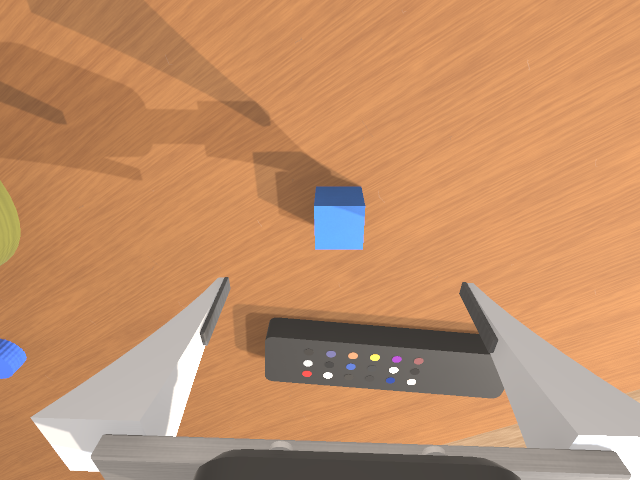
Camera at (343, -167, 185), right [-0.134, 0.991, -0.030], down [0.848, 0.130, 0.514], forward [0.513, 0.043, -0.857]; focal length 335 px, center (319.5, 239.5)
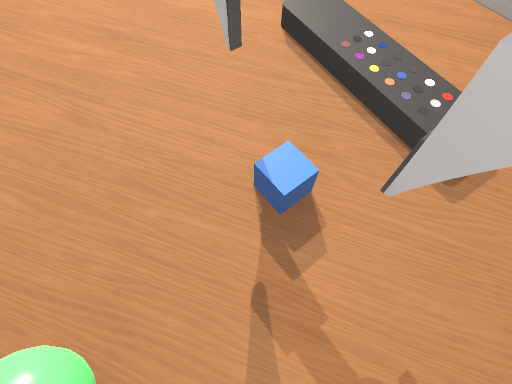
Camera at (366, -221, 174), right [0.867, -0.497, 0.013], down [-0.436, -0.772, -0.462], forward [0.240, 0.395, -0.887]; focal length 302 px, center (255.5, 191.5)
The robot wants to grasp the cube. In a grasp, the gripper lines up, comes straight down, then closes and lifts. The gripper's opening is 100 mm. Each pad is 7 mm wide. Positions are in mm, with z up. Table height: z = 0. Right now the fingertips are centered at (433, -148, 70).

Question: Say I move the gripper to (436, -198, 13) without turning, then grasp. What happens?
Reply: A finger hits the cube on the way in.

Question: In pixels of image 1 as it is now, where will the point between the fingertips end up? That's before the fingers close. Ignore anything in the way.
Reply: (254, 215)
